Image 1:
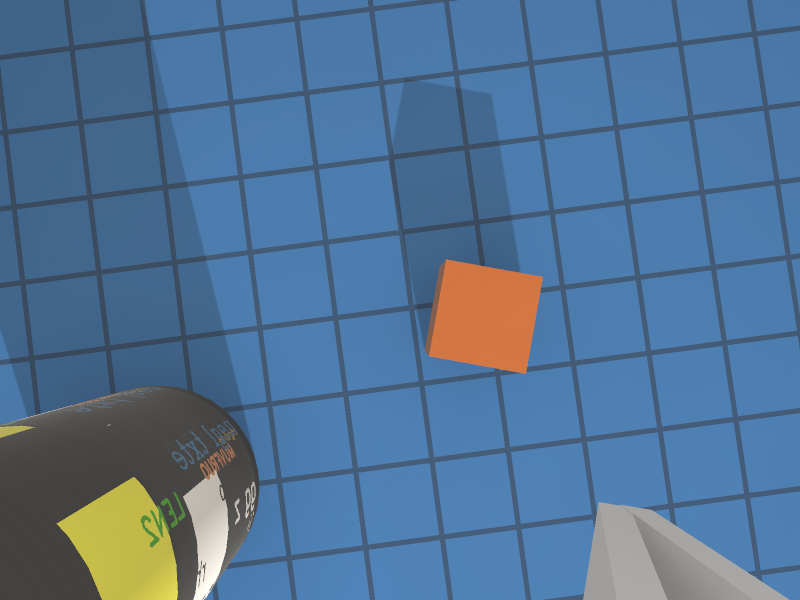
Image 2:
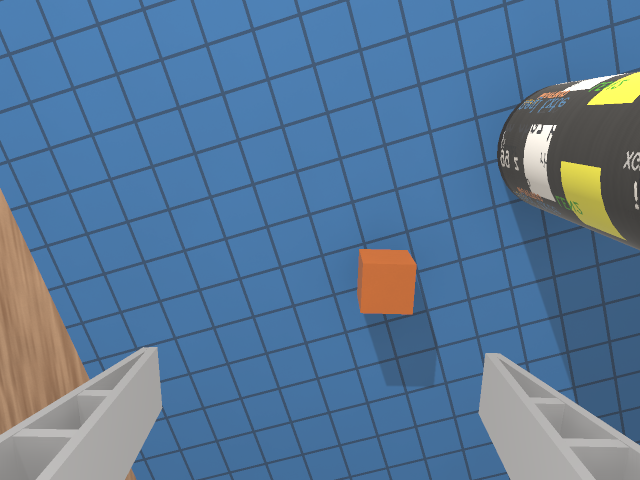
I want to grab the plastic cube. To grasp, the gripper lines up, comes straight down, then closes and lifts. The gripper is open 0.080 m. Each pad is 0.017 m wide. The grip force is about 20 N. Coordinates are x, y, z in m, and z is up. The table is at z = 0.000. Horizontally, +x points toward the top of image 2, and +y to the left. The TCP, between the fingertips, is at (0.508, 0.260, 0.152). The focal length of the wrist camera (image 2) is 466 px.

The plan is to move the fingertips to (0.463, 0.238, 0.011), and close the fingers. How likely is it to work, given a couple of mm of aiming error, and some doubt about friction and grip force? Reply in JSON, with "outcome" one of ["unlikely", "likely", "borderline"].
{"outcome": "unlikely"}

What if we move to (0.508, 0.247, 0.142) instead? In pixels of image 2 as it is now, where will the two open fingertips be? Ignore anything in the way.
(221, 358) and (519, 363)

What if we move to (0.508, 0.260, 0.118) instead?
(196, 320) and (446, 324)

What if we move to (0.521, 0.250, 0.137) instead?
(212, 308) and (506, 313)

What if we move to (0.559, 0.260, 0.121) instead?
(181, 160) and (461, 164)

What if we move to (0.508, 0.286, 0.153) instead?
(55, 379) and (378, 385)

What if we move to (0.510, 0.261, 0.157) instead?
(151, 379) and (486, 385)

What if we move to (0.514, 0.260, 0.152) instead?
(157, 358) and (483, 363)
